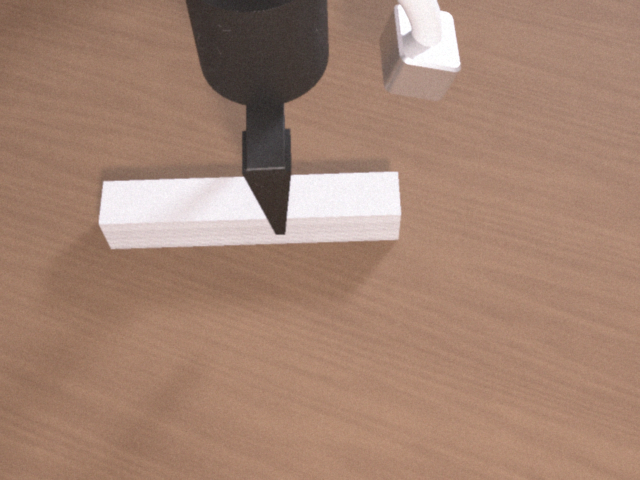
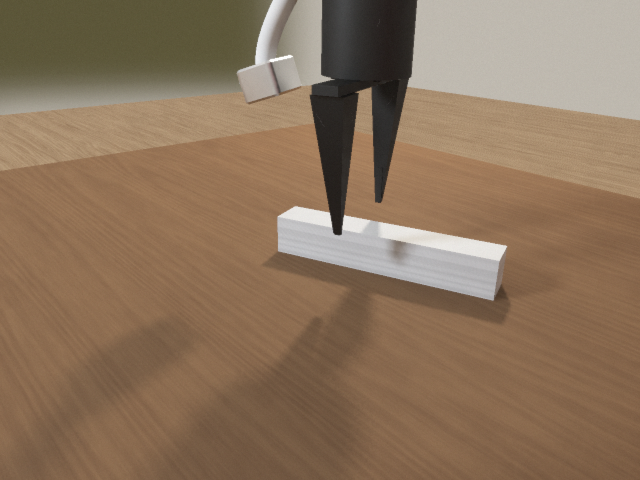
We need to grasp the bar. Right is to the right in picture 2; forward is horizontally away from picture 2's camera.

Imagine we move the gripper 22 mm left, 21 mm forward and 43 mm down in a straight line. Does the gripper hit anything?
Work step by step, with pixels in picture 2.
Path of the gripper's tip: [359, 217] to [326, 260]
Height above the table: 38 mm to -5 mm
After 47 mm, a finger hits the table at [346, 239].
Answer: Yes.
